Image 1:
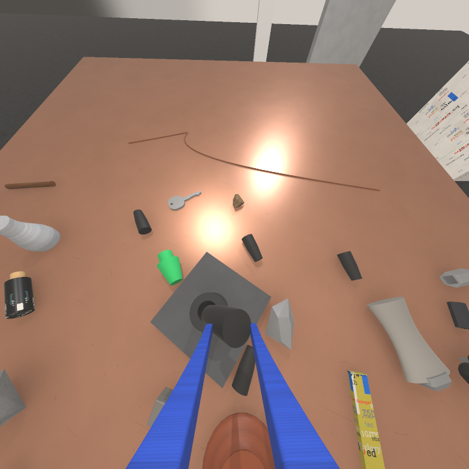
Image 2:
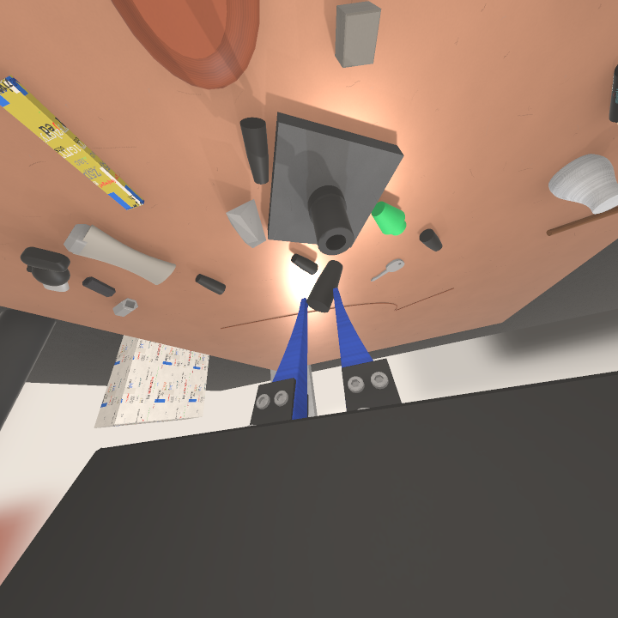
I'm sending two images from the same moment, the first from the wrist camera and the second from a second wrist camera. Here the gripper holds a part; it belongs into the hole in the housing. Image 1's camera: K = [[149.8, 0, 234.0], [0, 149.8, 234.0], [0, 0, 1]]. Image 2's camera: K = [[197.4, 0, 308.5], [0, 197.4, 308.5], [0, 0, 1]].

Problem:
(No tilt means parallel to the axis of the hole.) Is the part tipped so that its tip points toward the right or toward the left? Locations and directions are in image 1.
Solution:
Its tip points toward the left.

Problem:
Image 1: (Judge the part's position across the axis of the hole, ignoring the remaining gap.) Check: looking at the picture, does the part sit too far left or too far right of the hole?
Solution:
Too far right

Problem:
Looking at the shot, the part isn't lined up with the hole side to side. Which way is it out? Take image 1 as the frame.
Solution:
Right

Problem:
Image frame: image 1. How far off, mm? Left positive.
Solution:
-4 mm

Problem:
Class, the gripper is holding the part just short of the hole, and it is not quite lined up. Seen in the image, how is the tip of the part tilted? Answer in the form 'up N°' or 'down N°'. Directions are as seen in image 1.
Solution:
up 6°
